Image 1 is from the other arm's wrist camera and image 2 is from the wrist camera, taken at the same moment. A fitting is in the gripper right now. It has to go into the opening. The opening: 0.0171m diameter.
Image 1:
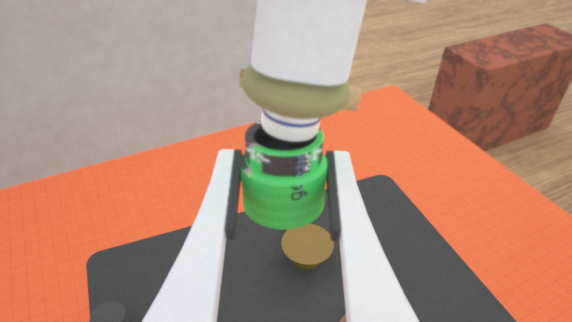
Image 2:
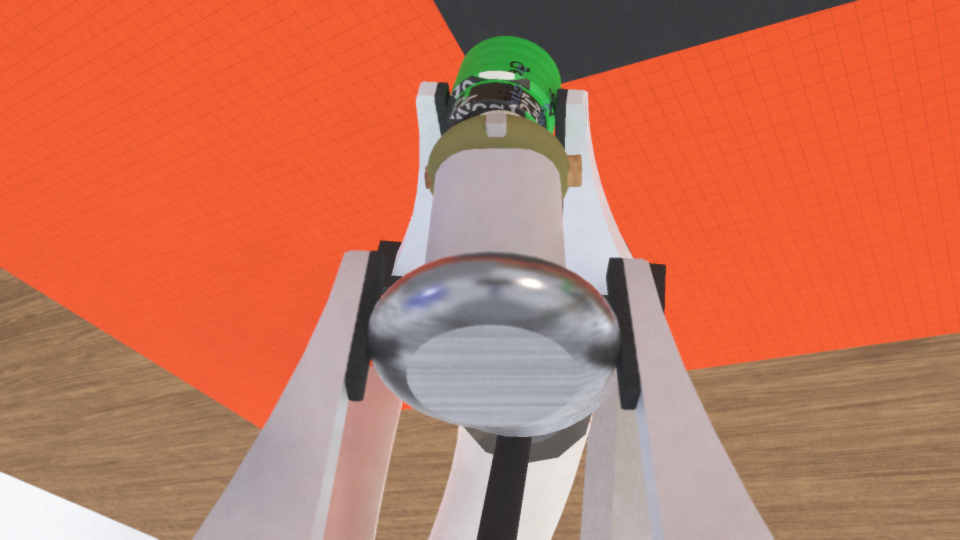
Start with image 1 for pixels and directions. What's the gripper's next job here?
Swing the fitting's back end 8° left, pivoting on its tip. Move the fitting 1 mm left and 2 mm closer to the camera. Then slide it straight in.
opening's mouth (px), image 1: [284, 133]
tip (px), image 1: [289, 127]
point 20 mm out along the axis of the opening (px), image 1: [285, 65]
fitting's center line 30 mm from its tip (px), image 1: [307, 20]
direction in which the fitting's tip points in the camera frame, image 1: [-0.15, 0.83, 0.54]
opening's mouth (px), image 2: [494, 143]
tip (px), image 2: [499, 140]
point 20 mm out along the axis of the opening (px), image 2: [479, 201]
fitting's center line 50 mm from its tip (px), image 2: [494, 312]
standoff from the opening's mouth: 1 mm
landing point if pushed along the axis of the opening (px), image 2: [500, 137]
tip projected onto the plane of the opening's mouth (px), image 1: [289, 130]

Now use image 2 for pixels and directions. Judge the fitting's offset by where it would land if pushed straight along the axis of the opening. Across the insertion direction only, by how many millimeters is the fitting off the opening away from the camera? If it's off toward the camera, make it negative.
-2 mm
